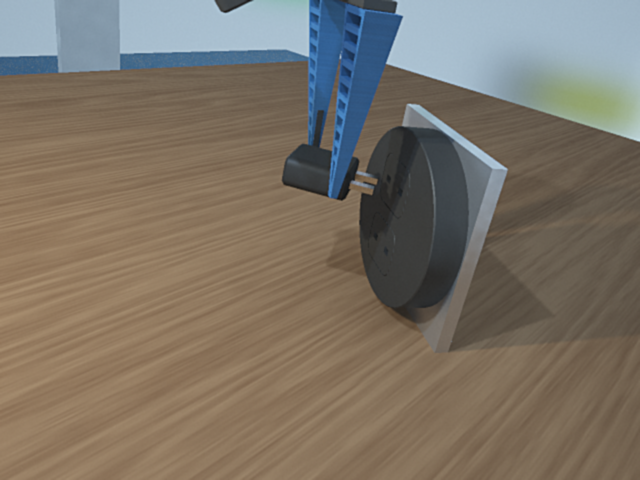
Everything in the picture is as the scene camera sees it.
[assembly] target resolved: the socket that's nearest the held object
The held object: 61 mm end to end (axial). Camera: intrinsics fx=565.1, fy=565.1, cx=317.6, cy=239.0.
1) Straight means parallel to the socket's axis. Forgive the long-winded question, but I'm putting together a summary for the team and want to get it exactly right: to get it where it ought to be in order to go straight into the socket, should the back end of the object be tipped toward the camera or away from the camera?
Toward
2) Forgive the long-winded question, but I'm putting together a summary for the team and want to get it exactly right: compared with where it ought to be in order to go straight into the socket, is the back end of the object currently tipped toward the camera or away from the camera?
Away
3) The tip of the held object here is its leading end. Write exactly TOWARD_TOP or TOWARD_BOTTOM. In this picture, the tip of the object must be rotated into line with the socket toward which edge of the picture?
TOWARD_TOP
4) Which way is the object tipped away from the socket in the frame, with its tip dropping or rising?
dropping
